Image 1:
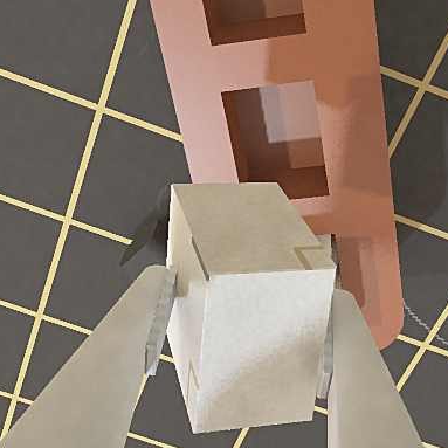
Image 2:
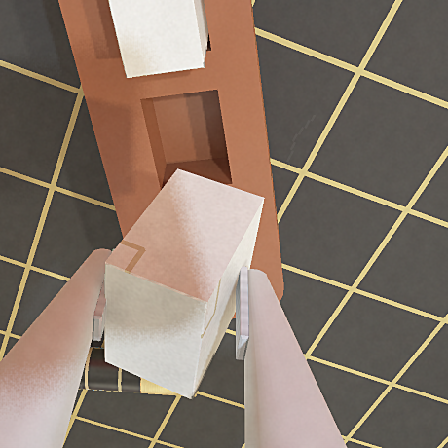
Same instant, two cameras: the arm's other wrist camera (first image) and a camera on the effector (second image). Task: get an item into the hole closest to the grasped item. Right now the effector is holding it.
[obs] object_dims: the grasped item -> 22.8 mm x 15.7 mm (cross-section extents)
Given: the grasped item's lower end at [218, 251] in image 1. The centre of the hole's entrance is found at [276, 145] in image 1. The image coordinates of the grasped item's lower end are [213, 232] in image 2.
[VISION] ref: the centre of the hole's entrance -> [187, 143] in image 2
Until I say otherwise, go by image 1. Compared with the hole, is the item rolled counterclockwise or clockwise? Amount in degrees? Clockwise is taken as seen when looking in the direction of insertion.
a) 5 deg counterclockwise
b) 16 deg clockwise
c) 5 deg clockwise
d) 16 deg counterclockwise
b
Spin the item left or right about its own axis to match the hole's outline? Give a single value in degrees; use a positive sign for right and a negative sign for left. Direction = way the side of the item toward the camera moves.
-16
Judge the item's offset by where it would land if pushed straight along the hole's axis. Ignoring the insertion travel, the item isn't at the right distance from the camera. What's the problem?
It's too far from the camera.
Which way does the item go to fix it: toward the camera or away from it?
Toward the camera, 2.1 mm.
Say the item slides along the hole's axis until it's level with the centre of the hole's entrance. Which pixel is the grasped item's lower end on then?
[240, 149]
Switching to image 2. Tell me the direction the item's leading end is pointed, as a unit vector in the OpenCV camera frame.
[0.40, -0.52, 0.75]
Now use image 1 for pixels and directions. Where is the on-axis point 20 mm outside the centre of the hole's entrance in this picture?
[270, 196]
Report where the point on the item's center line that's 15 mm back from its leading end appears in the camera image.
[242, 306]
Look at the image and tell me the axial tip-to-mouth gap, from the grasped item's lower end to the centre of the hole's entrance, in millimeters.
35.4 mm
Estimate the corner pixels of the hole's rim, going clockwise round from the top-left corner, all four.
[220, 92], [313, 80], [329, 195], [243, 204]
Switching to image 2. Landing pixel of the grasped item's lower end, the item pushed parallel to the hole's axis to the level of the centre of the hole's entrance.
[218, 139]
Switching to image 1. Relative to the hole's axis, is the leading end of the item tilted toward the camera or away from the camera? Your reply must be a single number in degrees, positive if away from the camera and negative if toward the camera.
7
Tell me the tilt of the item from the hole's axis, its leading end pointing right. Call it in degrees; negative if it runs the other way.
-19
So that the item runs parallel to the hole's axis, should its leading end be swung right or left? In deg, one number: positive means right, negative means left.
19
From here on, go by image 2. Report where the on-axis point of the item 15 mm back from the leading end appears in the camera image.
[179, 288]
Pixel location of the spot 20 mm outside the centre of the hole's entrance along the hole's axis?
[181, 189]
